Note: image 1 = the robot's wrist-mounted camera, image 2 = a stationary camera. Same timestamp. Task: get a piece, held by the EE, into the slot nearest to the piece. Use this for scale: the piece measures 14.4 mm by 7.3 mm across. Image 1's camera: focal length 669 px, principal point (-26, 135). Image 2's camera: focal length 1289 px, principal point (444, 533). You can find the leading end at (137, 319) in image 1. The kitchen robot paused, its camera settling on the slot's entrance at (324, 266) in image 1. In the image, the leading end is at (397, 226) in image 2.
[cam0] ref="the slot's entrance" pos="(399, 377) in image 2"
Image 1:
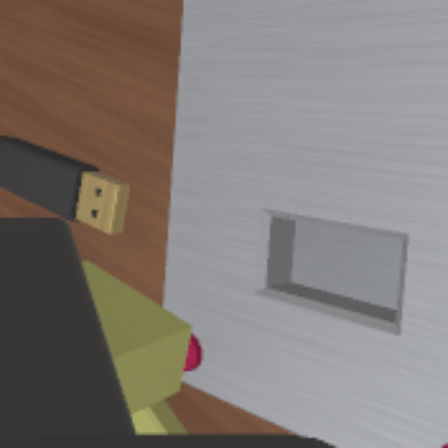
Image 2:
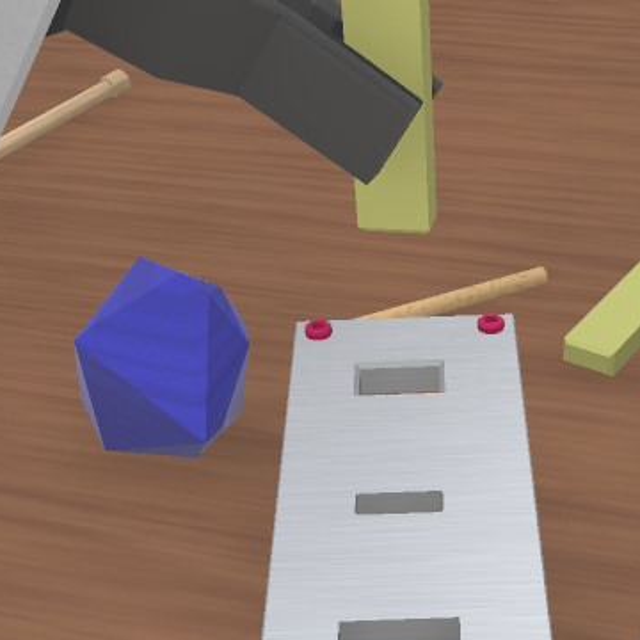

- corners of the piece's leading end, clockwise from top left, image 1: (99, 270), (189, 327), (179, 373), (92, 312)
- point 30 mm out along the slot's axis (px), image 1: (176, 293)
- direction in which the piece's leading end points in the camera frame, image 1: [0.82, -0.10, 0.56]
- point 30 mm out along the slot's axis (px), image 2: (392, 253)
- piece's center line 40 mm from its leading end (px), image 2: (386, 16)
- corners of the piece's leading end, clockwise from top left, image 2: (371, 220), (431, 223), (425, 233), (364, 230)
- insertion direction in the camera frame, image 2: [0.03, 0.74, 0.67]
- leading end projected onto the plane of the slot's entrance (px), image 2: (405, 370)
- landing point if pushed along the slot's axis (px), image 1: (312, 282)
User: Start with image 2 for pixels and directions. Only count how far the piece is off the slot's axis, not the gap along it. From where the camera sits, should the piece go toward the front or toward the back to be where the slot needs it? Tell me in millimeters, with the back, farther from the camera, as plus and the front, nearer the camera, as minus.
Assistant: -3 mm
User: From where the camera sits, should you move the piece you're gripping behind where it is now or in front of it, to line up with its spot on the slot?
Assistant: In front
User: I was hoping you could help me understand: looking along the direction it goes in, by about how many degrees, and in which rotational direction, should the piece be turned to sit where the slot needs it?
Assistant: 13° counterclockwise
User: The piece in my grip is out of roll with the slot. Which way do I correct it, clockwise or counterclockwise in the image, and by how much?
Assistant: Counterclockwise, by 13°.
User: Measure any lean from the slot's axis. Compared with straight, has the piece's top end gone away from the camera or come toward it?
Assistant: Away
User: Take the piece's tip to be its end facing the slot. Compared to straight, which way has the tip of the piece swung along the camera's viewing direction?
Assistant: Toward the camera
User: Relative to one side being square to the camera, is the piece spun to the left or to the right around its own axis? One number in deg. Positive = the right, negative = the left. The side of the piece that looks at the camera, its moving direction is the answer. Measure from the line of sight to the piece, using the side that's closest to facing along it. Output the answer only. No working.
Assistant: -14
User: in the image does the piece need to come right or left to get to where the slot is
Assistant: left
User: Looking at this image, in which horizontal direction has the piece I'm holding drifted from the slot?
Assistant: To the right.
